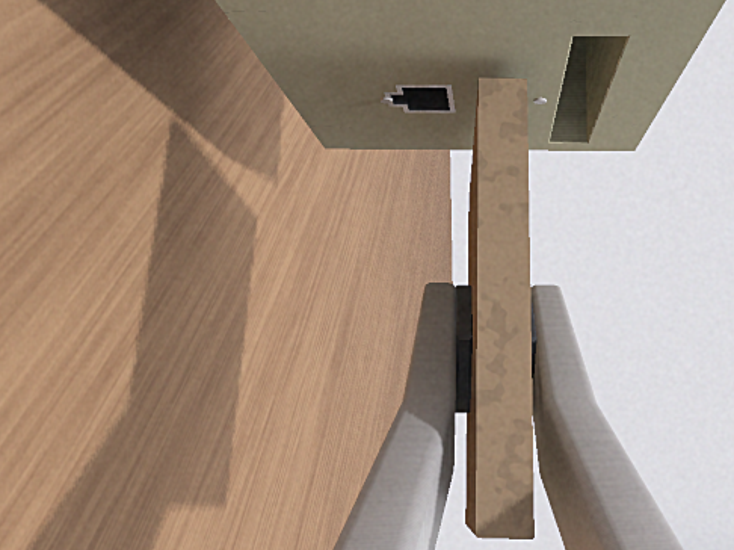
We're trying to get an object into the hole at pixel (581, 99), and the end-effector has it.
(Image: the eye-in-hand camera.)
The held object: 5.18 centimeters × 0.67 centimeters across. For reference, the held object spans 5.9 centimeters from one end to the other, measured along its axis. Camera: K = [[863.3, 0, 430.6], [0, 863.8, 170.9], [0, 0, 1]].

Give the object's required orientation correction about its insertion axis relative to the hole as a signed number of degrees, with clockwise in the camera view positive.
-3°

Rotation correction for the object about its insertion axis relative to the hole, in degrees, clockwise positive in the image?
-3

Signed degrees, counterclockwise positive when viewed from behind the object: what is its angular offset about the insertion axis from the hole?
-3

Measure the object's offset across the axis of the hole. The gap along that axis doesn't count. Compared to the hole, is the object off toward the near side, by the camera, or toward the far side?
Toward the far side, 7.0 mm.

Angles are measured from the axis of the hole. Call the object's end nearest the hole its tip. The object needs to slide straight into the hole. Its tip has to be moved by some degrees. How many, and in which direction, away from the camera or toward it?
7 degrees, toward the camera.

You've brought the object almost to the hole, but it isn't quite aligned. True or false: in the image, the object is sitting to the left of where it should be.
True

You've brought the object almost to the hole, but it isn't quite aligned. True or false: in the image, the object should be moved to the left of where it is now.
False

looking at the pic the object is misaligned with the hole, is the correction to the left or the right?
to the right
